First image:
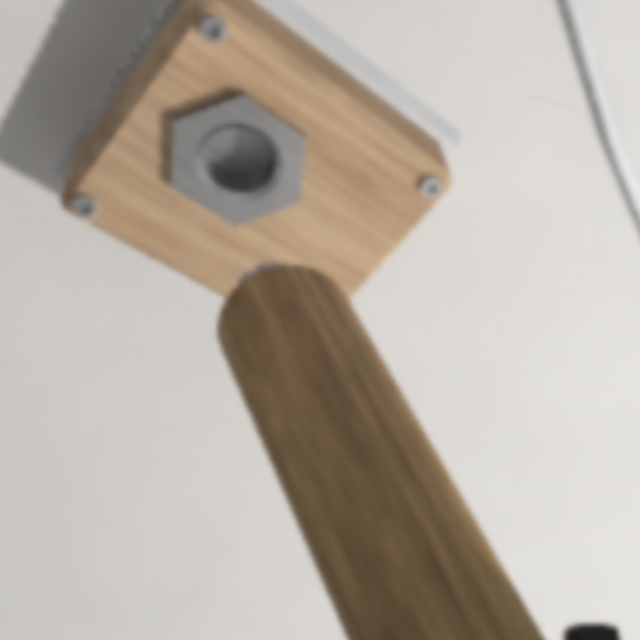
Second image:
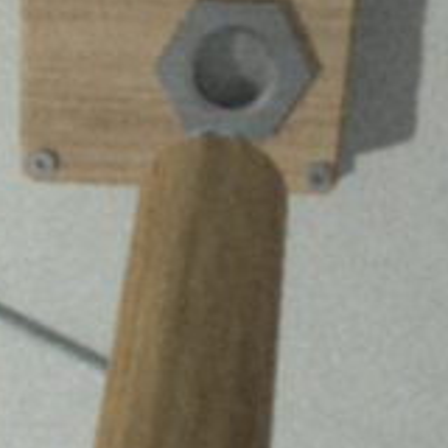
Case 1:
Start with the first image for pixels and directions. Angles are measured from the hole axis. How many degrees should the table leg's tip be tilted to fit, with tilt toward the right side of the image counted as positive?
11°

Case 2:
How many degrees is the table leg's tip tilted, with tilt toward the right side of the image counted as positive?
-11°

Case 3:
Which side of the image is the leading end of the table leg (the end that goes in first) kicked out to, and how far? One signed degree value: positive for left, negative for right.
11°

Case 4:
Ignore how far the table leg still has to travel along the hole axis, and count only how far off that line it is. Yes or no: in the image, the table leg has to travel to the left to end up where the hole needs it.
Yes

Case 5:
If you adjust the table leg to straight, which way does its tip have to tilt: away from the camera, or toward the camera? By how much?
Toward the camera, 8 degrees

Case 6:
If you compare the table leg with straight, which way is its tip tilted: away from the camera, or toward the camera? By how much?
Away from the camera, 8 degrees

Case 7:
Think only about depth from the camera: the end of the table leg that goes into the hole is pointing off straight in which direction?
Away from the camera
